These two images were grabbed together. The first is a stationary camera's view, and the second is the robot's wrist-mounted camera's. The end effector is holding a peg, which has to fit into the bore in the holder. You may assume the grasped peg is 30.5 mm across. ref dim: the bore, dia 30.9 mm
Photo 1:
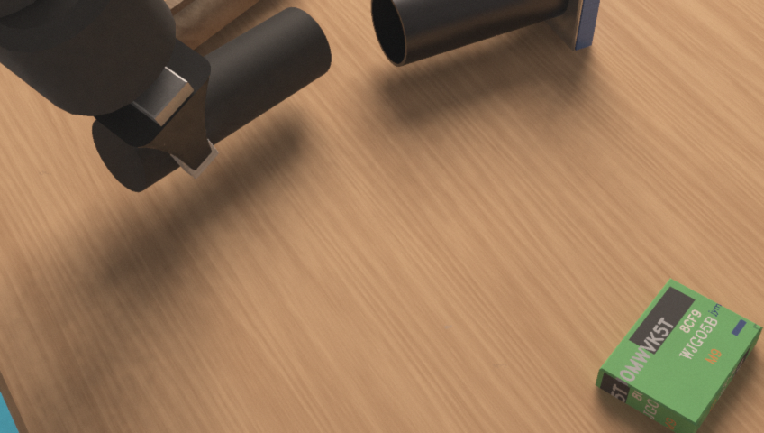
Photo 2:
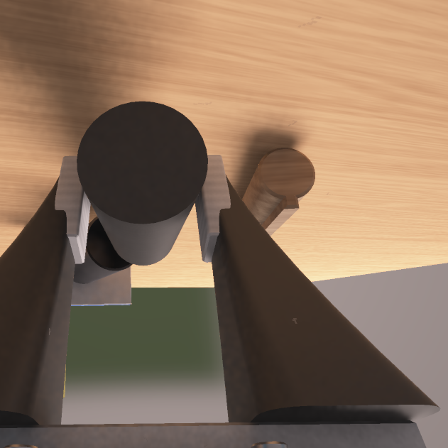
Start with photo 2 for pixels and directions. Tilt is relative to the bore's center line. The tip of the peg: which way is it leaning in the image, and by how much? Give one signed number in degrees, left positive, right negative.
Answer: -21°
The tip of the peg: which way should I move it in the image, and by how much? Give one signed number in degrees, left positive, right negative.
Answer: 21°
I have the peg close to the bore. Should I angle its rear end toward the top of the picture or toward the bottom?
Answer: Top
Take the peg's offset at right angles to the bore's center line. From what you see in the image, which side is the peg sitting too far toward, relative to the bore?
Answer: The right
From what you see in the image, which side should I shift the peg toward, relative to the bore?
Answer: The left
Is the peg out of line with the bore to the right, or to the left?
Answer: right
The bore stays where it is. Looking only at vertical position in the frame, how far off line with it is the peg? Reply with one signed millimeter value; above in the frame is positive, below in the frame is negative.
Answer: -3.2 mm
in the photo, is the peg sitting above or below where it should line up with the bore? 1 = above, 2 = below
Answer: 2
